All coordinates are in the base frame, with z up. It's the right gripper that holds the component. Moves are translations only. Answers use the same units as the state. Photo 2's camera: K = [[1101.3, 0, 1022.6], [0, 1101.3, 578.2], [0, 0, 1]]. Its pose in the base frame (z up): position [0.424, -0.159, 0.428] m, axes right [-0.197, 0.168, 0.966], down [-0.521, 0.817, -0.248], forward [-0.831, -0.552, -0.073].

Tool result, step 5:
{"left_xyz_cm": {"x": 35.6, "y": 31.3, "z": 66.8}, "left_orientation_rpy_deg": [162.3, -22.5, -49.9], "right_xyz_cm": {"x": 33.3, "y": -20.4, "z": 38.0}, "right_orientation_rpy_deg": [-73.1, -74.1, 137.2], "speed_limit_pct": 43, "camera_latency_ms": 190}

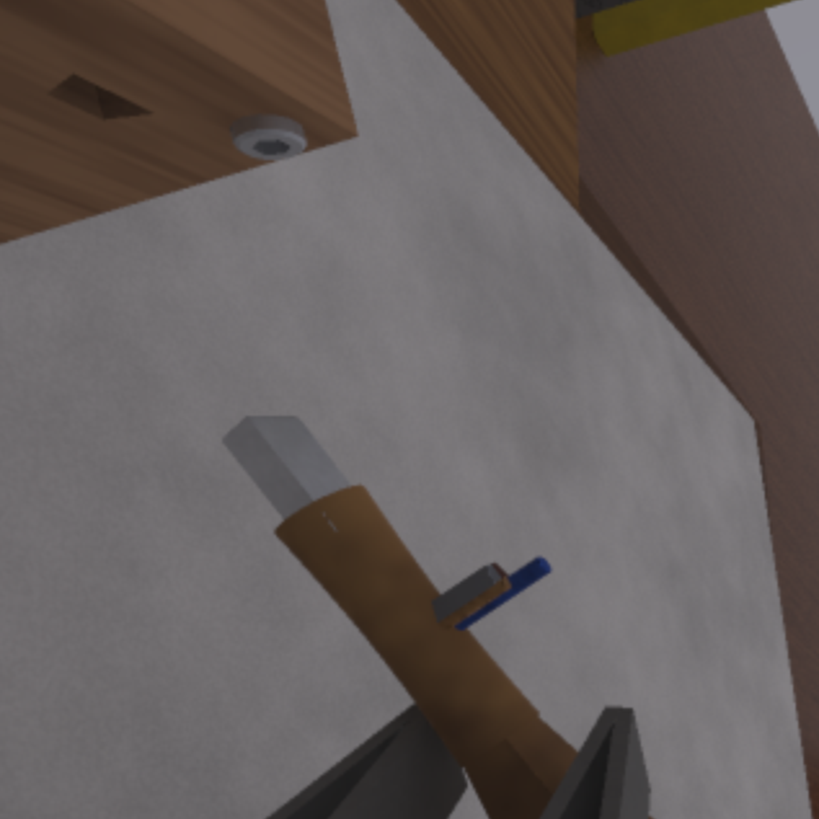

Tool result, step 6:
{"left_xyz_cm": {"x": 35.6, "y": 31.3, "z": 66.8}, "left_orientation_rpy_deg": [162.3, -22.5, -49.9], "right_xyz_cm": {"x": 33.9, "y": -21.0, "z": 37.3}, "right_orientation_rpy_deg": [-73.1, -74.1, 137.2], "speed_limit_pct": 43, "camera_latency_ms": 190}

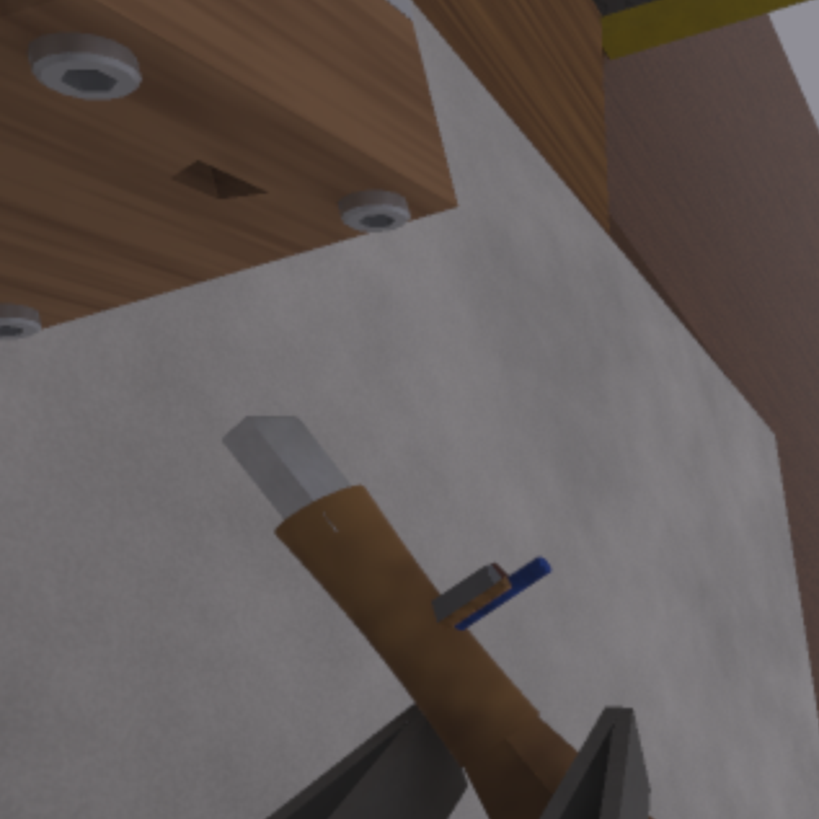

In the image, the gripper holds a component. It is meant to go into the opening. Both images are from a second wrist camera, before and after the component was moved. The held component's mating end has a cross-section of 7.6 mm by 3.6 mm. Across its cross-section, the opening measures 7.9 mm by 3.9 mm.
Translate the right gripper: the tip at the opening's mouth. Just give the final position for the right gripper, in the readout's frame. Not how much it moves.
{"x": 35.0, "y": -22.9, "z": 37.4}
